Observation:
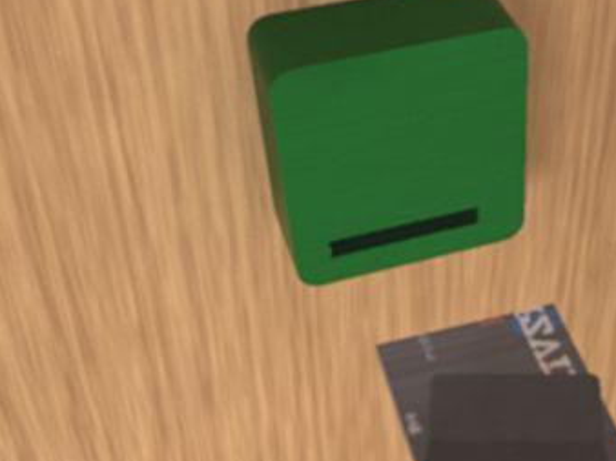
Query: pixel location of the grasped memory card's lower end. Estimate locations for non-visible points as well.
(465, 328)
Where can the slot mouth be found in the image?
(406, 232)
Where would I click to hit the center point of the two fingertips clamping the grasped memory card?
(515, 427)
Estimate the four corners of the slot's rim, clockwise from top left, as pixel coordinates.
(329, 242), (478, 207), (479, 223), (331, 259)
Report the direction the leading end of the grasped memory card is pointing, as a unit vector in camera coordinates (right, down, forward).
[-0.31, -0.64, 0.70]
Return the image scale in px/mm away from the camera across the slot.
4.5
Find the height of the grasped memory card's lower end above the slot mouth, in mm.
40.4 mm
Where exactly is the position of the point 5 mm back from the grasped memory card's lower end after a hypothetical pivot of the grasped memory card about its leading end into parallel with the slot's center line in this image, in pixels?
(479, 354)
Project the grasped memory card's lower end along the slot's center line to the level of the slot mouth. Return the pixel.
(379, 153)
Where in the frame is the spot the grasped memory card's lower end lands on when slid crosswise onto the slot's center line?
(491, 408)
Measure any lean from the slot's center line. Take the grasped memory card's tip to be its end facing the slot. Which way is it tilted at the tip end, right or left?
right
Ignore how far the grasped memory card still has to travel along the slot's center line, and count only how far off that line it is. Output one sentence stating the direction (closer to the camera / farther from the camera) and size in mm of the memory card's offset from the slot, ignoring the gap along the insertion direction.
The memory card is 17.4 mm closer to the camera.
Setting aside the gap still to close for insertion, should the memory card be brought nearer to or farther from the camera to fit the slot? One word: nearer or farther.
farther
